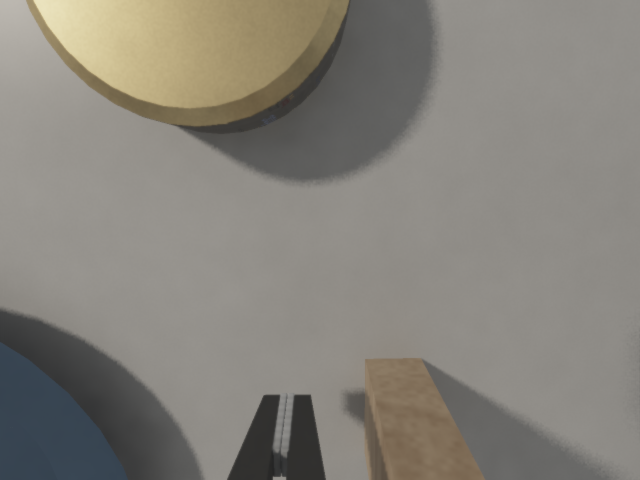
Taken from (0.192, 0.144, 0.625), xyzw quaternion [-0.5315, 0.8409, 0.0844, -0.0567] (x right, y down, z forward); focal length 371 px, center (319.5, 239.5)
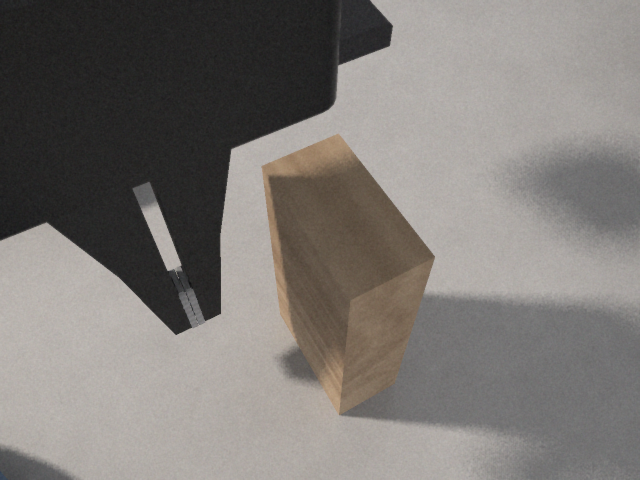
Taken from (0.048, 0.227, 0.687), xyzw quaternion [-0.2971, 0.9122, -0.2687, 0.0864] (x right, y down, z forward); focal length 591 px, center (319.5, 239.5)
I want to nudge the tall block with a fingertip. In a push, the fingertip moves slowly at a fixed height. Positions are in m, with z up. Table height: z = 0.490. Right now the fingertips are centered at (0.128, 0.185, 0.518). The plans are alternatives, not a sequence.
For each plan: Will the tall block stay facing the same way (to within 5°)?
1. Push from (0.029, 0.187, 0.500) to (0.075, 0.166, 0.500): Yes
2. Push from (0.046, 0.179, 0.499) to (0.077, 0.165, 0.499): Yes
